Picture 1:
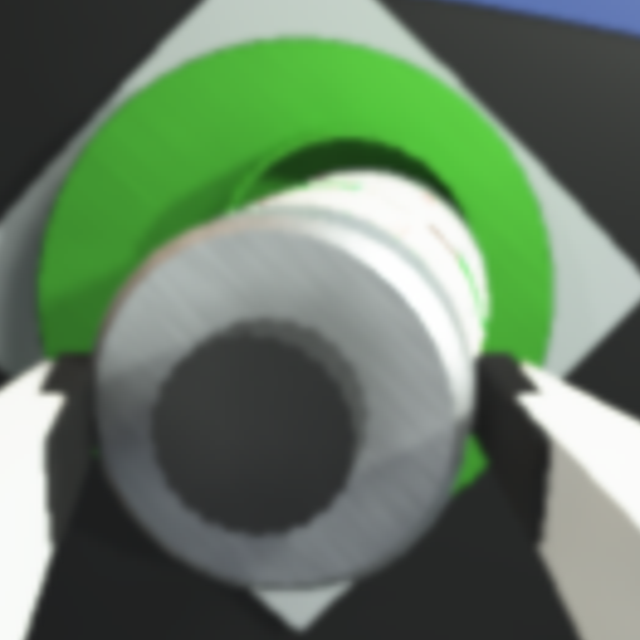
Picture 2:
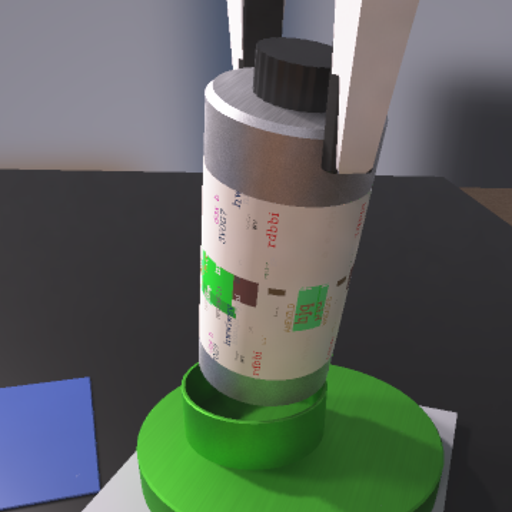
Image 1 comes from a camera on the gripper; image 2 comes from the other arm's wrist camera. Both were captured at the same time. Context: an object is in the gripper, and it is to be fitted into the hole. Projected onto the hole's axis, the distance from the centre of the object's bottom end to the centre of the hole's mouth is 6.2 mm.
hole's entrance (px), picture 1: (348, 264)
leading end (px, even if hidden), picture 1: (365, 292)
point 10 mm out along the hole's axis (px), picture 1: (352, 270)
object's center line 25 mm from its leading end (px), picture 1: (350, 310)
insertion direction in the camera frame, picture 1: [0.01, -0.26, 0.97]
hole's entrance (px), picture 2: (254, 381)
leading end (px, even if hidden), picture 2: (263, 363)
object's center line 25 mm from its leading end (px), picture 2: (269, 318)
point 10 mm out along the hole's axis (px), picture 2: (254, 361)
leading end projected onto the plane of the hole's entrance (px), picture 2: (263, 375)
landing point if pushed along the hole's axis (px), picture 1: (362, 288)

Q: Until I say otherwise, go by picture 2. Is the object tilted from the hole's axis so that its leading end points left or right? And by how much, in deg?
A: 5° left

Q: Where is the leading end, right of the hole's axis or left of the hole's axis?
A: right

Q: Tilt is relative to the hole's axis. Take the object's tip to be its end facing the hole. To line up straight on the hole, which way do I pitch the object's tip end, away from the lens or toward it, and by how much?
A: Toward the lens, 12°

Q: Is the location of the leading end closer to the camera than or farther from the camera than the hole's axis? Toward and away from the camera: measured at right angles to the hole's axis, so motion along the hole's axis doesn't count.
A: farther

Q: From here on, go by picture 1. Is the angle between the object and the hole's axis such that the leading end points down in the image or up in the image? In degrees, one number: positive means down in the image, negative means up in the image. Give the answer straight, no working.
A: 0

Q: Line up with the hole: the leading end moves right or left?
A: left

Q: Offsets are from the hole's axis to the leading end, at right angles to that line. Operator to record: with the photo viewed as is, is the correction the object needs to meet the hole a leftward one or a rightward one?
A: Leftward
